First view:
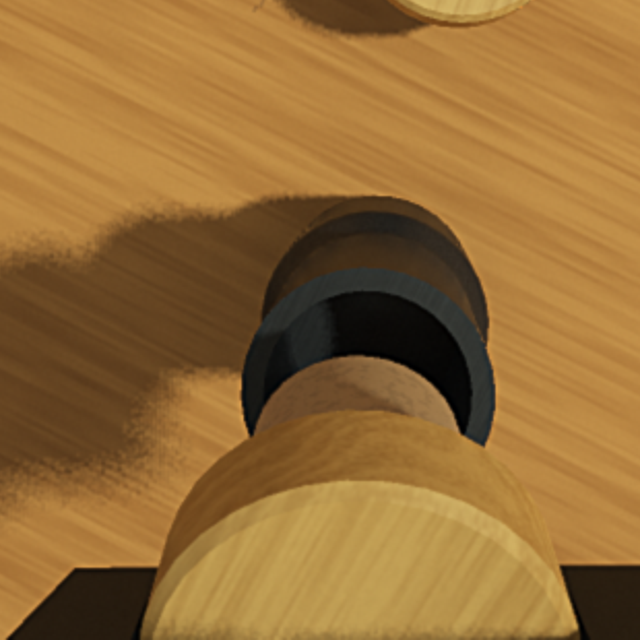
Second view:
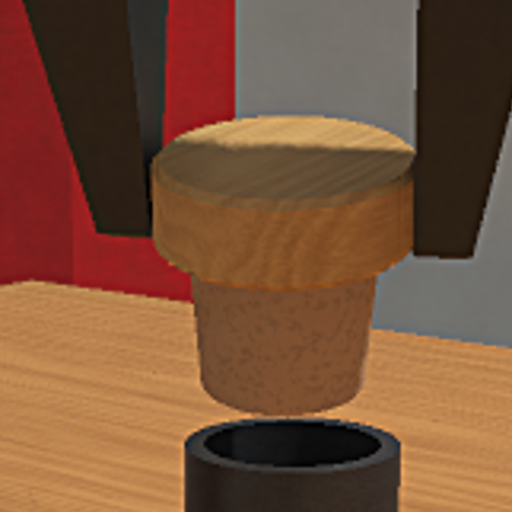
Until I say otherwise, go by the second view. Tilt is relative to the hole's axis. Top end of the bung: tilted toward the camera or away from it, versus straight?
Toward
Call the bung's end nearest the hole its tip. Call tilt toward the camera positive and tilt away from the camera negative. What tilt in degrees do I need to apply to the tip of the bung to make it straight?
+13°
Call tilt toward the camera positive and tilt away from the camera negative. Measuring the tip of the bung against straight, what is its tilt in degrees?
-13°
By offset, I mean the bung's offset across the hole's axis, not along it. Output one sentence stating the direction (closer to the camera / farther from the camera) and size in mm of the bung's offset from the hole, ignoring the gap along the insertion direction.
The bung is 3 mm closer to the camera.
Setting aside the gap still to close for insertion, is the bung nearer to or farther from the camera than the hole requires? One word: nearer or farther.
nearer
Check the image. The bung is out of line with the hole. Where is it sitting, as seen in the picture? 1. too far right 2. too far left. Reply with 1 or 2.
2
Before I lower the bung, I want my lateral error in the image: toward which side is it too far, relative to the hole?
The left.
